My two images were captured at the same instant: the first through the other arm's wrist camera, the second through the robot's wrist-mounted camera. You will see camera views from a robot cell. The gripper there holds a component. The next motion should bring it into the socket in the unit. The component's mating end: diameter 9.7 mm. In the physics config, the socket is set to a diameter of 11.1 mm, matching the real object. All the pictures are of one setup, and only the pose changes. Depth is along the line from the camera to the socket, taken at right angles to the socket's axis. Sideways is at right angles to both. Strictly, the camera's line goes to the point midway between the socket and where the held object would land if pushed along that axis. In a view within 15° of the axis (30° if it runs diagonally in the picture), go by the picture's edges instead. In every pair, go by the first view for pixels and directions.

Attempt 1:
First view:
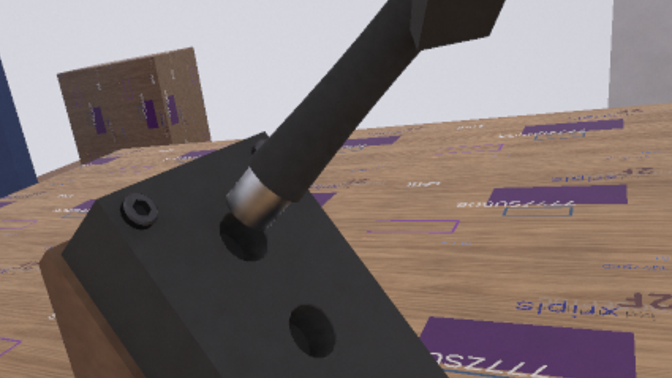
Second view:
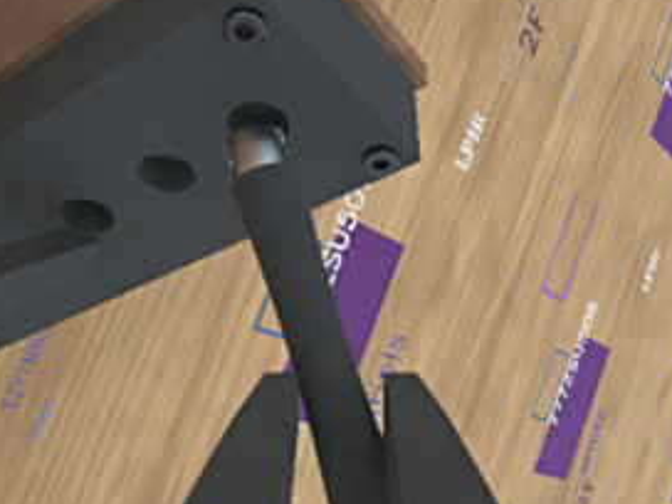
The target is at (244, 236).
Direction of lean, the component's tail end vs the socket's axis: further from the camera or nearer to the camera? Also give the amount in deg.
Further, 19 degrees
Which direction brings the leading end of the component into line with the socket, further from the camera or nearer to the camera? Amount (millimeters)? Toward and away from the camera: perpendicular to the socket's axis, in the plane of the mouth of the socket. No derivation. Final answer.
Further, 2.8 mm
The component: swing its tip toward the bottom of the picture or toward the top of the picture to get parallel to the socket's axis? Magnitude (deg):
Up, 5 degrees
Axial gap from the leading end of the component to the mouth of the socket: 7.3 mm

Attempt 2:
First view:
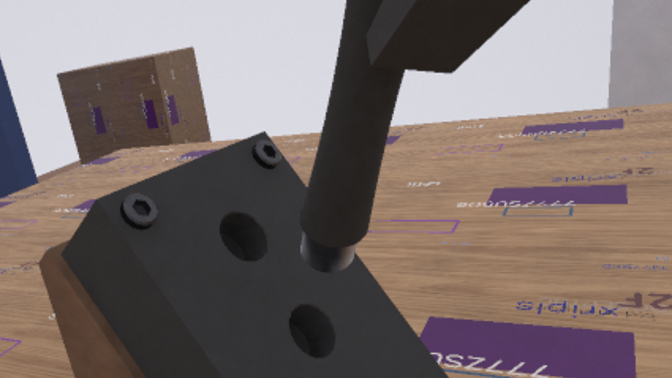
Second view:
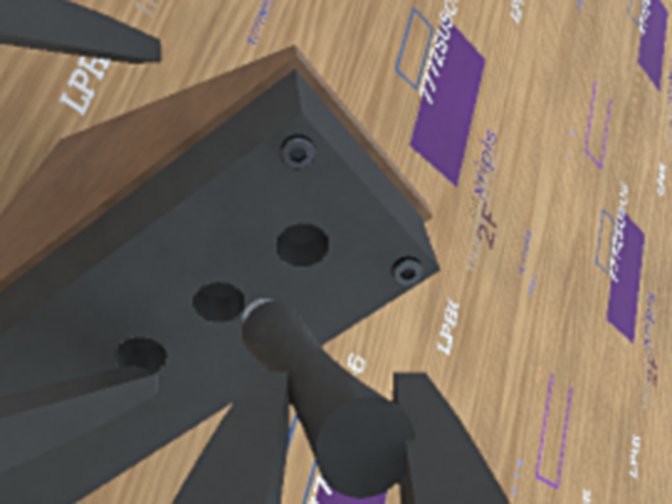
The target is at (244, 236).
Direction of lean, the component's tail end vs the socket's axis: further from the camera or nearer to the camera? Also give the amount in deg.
Nearer, 16 degrees
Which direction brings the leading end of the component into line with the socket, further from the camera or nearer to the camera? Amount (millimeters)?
Nearer, 1.0 mm
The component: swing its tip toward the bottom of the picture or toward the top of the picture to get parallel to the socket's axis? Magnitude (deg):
Up, 26 degrees
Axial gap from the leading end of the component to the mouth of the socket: 12.6 mm

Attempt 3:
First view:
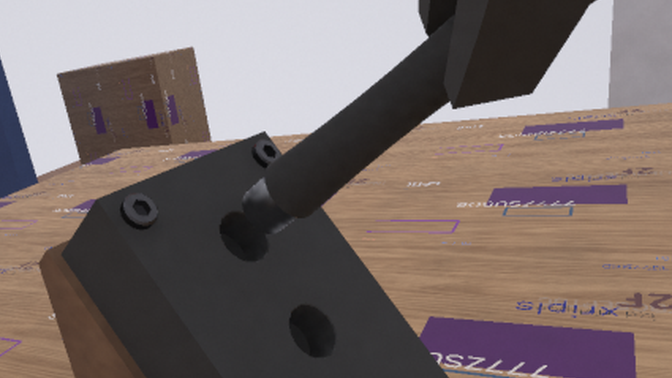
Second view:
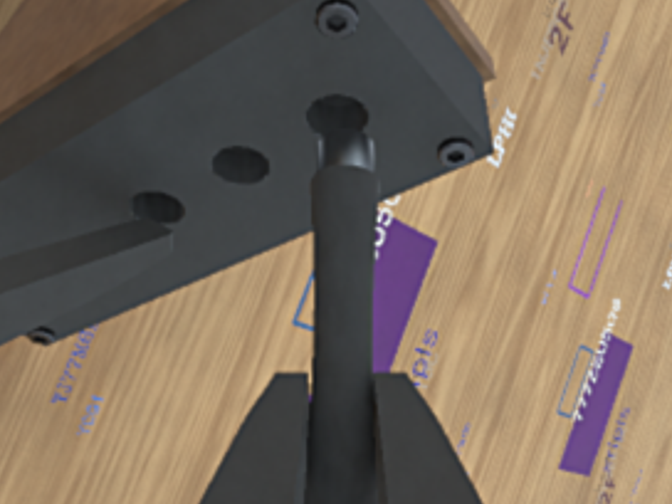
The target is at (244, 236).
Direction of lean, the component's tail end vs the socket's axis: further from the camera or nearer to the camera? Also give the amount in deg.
Further, 2 degrees
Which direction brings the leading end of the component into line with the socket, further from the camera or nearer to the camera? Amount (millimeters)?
Nearer, 1.1 mm
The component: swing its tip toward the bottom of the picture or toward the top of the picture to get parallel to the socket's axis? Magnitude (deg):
Down, 3 degrees
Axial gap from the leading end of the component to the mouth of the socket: 6.7 mm

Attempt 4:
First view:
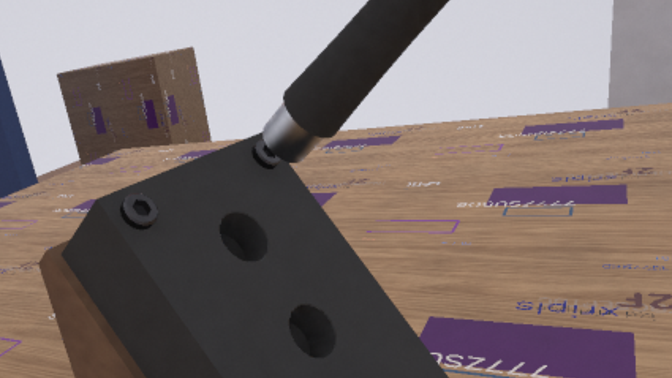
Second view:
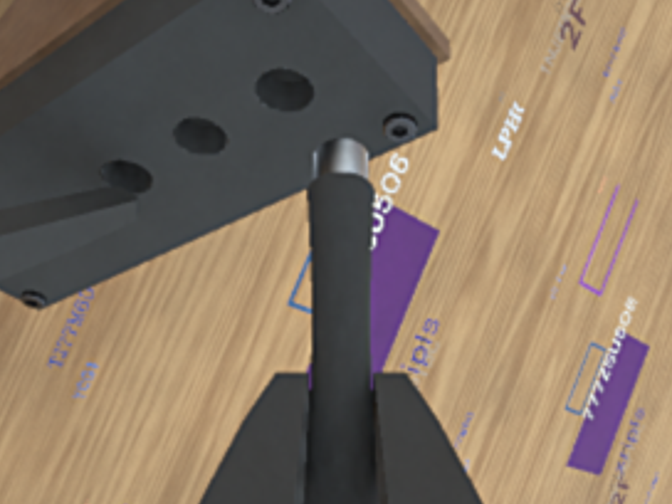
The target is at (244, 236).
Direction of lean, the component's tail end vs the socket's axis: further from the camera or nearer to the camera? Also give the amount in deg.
Further, 3 degrees
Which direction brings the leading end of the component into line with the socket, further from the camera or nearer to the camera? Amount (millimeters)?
Nearer, 9.0 mm
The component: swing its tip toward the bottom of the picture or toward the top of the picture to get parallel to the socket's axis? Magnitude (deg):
Up, 2 degrees
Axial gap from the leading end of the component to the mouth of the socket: 15.6 mm

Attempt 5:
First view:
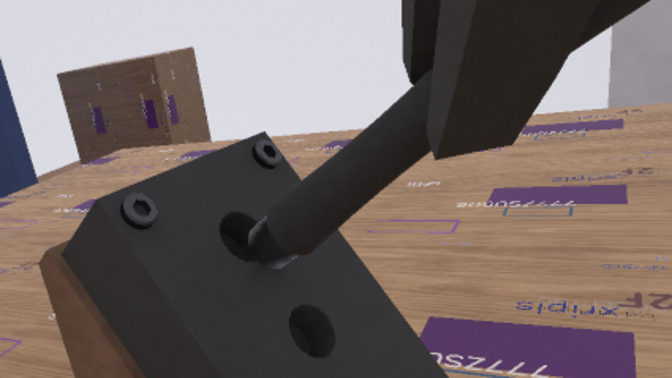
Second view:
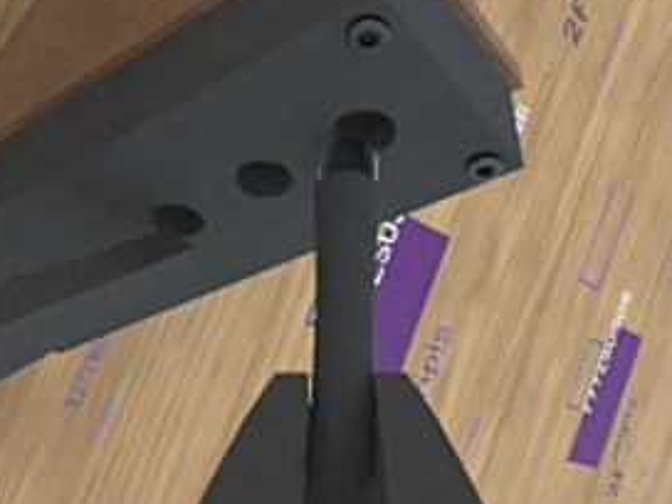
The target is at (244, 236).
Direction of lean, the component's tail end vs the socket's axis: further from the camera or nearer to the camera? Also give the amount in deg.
Nearer, 2 degrees
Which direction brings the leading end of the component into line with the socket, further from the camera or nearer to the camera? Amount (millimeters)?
Nearer, 1.2 mm
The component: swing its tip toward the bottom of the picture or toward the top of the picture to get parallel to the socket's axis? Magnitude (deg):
0 degrees
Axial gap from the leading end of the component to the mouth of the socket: 1.7 mm

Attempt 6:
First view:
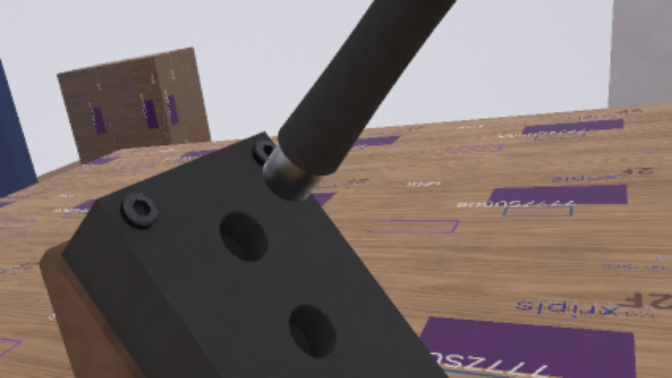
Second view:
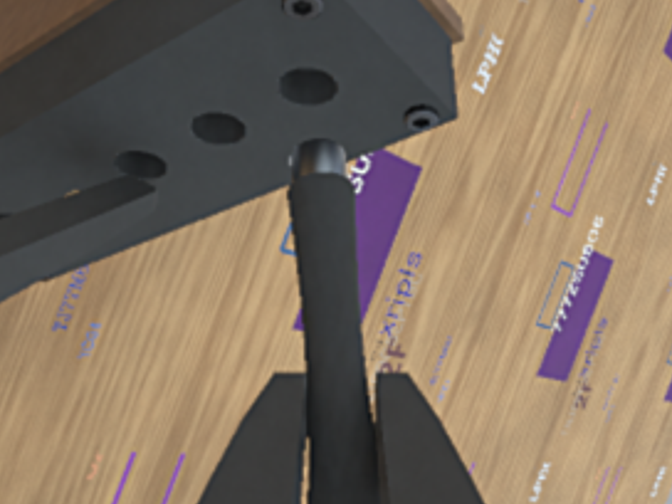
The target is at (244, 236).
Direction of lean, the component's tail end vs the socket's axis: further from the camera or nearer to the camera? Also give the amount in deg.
Nearer, 2 degrees
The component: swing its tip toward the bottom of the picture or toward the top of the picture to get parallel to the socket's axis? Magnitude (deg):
Up, 8 degrees
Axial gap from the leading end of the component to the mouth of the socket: 16.1 mm
